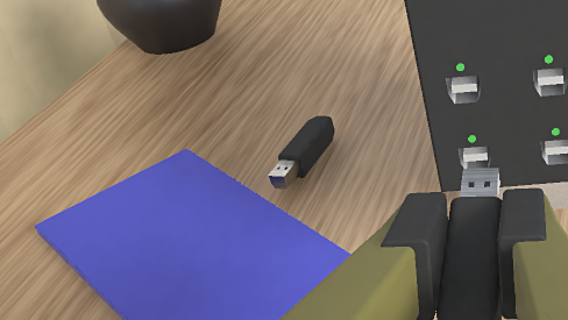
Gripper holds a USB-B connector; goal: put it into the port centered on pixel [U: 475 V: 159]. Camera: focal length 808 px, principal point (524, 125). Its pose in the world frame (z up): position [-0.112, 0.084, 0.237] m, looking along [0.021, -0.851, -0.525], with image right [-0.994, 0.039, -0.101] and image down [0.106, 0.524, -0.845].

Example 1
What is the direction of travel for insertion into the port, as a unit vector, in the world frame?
[-0.04, -1.00, 0.00]
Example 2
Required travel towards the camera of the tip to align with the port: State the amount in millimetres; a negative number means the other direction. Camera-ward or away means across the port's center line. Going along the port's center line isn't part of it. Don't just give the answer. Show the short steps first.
Tip at (482, 179), port at (475, 159)
Gap along the axis ≈ 28.0 mm
Pushed straight in, it lands at (487, 116)
Its miss has a component of 43.8 px closer to the camera
Scale that way ≈ 3.2 px/mm
Offset = 43.8 / 3.2 = 13.7 mm
=> -13.7
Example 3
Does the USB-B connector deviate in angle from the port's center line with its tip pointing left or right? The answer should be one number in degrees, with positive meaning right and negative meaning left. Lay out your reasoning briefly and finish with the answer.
Tip at (482, 179)
30 mm back along its center line: (473, 279)
If it were straight, that would be at (475, 268)
The difference has a component of 1.1 px left
At about 5.06 px/mm, that's 1.1 / 5.06 = 0.2 mm
Its back end leans asin(0.2 / 30) = 0° that way
=> 0
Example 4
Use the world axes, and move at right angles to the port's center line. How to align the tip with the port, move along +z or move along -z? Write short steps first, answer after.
Move right ≈ -2.1 mm, along [-0.98, 0.04, -0.20]
Move farther from the camera ≈ 13.7 mm, along [0.20, -0.01, -0.98]
z: -2.1 × -0.2 + 13.7 × -0.98 = -13.0 mm
=> -z
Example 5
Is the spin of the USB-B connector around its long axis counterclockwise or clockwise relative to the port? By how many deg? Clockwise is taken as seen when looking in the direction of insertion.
Clockwise, 3°
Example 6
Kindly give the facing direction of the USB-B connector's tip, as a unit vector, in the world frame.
[-0.07, -0.99, 0.10]
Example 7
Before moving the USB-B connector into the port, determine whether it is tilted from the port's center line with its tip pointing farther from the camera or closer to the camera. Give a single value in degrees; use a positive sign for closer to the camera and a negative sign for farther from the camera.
+6
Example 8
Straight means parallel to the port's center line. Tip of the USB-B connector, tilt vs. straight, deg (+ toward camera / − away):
6°
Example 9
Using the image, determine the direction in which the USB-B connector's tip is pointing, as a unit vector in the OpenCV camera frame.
[0.02, -0.61, 0.79]
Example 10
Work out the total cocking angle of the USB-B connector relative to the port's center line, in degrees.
6°
